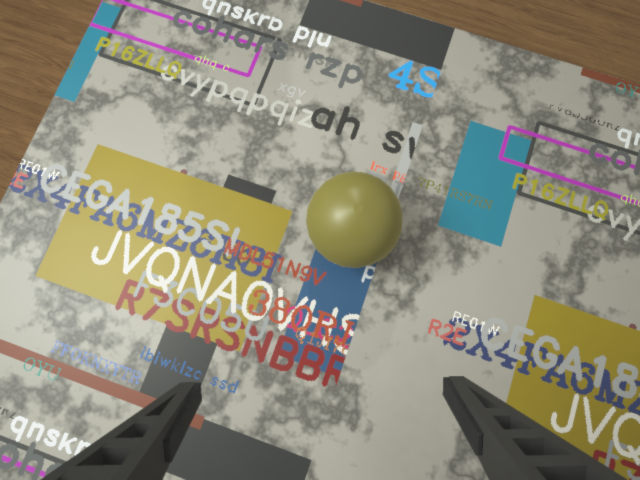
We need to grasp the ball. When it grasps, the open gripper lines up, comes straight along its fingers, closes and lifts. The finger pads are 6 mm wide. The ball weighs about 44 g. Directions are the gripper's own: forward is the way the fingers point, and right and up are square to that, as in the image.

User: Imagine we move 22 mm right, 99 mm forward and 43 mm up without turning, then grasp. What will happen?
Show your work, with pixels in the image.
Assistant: Open fingertips: (286, 219) and (431, 216)
Their height above the table: 31 mm
Way in: clear.
The fingers overlap it by 21 mm from their tips.
Width at the pads: 50 mm
Once gripped, the pads press on it about 10° from head-on.
Weight: about 44 g
Center of mass: (354, 220)
The pads can hold that.
Answer: It's held firmly, and lifts cleanly.

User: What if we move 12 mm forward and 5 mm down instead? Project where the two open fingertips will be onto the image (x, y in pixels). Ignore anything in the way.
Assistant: (211, 386) and (432, 381)

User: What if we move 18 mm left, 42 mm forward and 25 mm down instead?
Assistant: (189, 395) and (369, 391)
